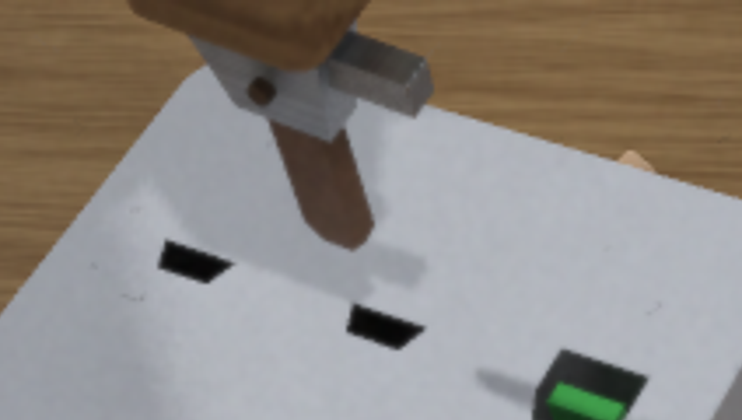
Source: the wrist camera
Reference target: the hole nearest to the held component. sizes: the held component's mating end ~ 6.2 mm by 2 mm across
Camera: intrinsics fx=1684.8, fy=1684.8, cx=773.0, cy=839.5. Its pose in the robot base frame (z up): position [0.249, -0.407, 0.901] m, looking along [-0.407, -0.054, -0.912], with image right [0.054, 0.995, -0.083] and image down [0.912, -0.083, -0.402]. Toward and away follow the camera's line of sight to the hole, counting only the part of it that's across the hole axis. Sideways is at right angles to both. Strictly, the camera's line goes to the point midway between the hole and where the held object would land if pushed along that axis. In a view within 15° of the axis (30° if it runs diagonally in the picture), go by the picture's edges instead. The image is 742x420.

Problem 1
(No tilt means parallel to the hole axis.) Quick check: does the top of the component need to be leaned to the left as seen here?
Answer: Yes.

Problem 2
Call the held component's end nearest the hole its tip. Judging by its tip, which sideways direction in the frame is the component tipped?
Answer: Left

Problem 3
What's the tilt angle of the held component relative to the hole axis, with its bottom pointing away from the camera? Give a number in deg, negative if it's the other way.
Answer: 2.8

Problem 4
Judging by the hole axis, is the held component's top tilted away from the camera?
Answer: no

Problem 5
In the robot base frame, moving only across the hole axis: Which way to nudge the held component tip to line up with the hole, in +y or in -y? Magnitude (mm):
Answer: +y, 0.1 mm

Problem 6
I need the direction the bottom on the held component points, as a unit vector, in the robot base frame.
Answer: [-0.02, -0.08, -1.00]

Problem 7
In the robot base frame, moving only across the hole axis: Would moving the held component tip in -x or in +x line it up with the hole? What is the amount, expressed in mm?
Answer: 0.0 mm

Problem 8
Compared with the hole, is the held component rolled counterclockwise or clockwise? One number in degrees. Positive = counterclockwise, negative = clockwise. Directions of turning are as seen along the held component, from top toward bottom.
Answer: 0.0

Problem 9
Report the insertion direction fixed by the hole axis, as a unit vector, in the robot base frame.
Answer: [0.00, 0.00, -1.00]

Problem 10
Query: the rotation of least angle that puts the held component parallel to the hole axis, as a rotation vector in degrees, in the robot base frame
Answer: [4, -1, 0]

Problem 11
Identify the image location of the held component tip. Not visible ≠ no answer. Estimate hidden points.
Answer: (342,240)

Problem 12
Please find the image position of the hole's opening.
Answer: (381,328)

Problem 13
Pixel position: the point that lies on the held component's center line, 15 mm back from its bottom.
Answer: (292,95)

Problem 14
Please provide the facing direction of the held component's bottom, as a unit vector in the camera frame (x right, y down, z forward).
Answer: [0.01, 0.39, 0.92]

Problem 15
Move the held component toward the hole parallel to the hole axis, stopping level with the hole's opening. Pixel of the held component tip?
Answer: (380,328)

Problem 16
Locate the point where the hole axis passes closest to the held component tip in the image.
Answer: (342,240)
